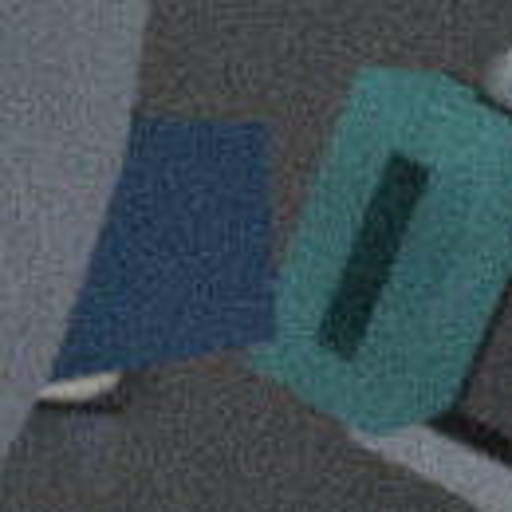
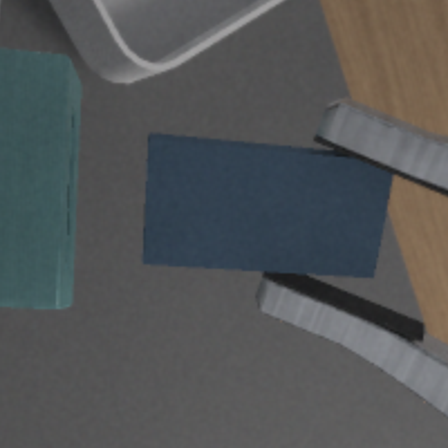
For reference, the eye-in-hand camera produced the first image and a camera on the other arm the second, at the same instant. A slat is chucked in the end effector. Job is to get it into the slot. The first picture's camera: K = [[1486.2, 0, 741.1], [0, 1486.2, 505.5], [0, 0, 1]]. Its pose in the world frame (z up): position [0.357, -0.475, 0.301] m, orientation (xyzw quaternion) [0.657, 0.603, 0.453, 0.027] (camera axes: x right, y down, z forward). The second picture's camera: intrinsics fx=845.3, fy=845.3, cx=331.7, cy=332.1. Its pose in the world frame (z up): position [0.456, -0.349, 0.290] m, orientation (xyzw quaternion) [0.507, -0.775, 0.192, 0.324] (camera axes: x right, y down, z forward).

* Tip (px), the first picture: [258, 233]
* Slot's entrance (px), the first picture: [368, 258]
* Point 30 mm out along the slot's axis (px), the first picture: [213, 284]
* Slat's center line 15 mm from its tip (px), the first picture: [167, 240]
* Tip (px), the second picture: [145, 200]
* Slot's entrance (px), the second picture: [71, 189]
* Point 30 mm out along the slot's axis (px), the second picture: [256, 203]
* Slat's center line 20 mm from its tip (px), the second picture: [260, 209]
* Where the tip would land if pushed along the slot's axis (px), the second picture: [75, 194]
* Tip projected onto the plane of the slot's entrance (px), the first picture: [315, 226]

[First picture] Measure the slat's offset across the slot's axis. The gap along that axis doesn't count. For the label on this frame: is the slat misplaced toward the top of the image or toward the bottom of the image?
Top

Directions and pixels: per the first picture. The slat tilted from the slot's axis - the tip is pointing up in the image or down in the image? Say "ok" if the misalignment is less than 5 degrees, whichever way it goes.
ok

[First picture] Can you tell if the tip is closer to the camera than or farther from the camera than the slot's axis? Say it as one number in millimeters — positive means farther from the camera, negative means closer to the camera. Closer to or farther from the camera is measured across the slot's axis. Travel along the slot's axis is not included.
5.9

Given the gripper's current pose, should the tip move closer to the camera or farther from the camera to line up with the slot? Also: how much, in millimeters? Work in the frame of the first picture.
5.9 mm closer

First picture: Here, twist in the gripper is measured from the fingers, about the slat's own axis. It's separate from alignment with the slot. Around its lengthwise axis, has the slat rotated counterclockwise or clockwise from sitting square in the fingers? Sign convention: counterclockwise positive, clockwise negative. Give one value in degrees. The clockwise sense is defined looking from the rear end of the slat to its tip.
-1

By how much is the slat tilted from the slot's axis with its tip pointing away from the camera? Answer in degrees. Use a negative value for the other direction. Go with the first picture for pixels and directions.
-2

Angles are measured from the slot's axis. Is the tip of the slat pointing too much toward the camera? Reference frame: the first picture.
Yes

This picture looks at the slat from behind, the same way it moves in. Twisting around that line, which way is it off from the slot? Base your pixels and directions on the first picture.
Counterclockwise.

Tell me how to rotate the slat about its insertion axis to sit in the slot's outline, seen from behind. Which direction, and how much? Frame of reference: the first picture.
Clockwise, 26 degrees

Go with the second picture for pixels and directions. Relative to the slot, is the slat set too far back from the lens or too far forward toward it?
Too far back from the lens, 7.3 mm.
